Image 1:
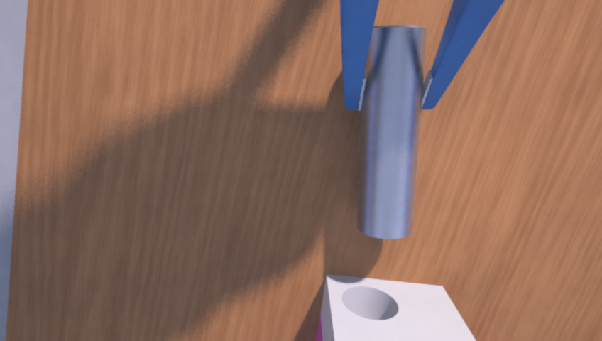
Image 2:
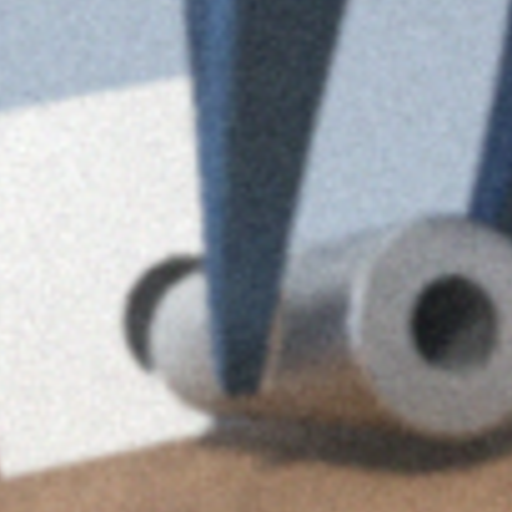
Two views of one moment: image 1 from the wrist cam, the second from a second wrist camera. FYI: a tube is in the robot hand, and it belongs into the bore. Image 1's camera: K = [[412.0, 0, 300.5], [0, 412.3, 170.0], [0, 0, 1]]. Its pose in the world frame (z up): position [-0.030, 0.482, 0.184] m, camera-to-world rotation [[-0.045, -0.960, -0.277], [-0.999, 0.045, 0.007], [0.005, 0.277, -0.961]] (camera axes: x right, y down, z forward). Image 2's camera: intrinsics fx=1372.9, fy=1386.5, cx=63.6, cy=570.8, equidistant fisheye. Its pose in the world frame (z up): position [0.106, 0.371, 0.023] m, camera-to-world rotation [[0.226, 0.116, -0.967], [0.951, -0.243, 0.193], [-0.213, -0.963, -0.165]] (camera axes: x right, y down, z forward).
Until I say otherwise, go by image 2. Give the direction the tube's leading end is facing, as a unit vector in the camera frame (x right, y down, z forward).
[-0.19, -0.13, 0.97]
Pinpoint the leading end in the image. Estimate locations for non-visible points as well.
[221, 342]
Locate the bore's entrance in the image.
[189, 321]
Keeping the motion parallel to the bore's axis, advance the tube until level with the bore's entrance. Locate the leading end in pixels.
[187, 344]
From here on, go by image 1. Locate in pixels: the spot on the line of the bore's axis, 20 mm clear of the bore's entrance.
[377, 262]
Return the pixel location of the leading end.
[384, 227]
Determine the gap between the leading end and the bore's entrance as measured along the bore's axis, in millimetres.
35.4 mm
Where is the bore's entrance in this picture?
[369, 302]
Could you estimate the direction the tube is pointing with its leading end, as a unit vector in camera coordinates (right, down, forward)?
[0.00, 0.96, 0.27]
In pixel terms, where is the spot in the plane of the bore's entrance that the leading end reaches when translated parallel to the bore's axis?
[371, 297]
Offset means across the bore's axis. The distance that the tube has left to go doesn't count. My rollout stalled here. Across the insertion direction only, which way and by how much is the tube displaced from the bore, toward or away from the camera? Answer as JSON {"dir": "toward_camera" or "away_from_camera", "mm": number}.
{"dir": "away_from_camera", "mm": 4.3}
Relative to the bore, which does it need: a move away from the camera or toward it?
toward
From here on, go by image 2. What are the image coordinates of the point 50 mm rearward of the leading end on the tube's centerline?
[337, 333]
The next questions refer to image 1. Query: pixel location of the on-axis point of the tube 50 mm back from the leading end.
[390, 113]
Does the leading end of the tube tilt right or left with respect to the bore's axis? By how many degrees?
right, 7°
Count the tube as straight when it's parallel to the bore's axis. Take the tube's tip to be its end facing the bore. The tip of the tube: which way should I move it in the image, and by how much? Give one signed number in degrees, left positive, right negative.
7°
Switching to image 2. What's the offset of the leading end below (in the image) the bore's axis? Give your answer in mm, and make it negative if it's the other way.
4.3
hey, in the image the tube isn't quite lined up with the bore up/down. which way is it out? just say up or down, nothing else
down
